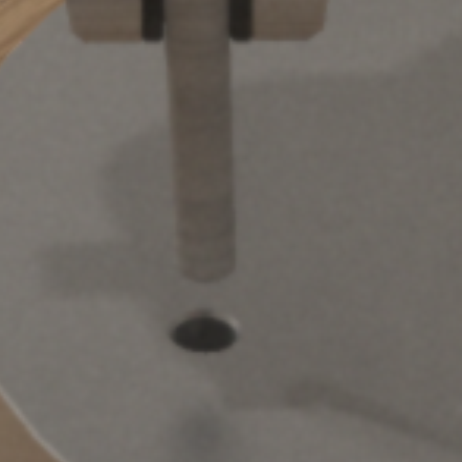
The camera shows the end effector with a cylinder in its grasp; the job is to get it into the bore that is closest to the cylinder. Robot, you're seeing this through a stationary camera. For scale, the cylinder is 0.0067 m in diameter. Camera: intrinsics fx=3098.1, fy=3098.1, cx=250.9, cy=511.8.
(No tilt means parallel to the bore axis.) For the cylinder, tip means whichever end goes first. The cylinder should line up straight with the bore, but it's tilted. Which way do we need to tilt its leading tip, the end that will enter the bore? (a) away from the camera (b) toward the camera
b
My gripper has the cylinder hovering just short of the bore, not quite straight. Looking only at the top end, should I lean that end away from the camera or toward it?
Away from the camera.
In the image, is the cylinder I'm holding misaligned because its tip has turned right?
Yes
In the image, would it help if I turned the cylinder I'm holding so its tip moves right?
No
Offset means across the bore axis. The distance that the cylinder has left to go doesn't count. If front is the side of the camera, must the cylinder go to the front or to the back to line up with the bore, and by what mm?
To the back, 2.8 mm.
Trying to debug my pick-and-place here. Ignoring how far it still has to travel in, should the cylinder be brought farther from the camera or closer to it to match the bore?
Farther
